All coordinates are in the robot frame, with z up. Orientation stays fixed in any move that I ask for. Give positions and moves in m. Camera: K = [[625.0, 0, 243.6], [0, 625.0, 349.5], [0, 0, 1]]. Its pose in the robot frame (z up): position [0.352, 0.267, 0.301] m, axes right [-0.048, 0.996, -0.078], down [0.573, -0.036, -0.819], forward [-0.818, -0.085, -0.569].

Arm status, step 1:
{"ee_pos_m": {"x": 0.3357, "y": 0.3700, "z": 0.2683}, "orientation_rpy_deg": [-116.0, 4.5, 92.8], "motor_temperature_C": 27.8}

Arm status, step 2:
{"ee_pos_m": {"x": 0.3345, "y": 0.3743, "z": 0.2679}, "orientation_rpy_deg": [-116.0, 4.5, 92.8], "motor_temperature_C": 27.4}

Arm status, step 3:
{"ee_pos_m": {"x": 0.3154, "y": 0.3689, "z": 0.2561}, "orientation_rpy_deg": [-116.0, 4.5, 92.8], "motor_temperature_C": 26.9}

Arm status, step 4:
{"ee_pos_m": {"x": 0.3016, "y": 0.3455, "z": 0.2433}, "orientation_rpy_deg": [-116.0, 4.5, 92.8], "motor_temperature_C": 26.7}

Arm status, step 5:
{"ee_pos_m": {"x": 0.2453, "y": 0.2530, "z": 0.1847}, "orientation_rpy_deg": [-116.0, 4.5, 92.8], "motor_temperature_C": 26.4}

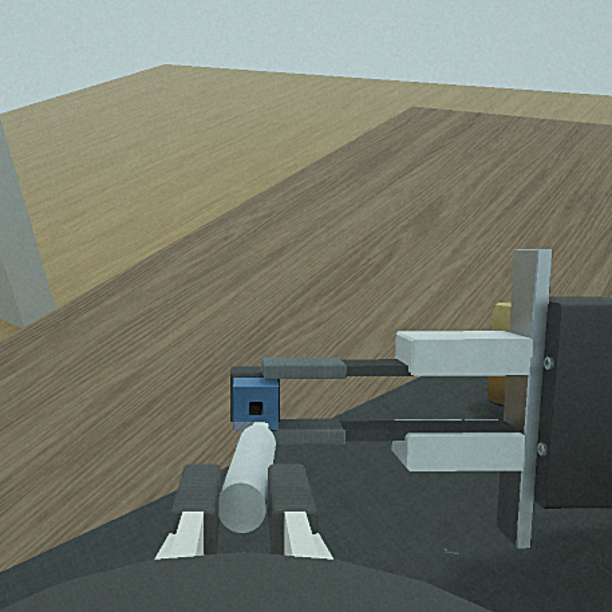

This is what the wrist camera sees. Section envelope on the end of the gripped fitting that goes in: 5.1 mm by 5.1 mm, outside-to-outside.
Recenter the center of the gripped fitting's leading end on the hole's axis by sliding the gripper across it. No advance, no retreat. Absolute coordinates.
{"x": 0.2453, "y": 0.2519, "z": 0.1848}
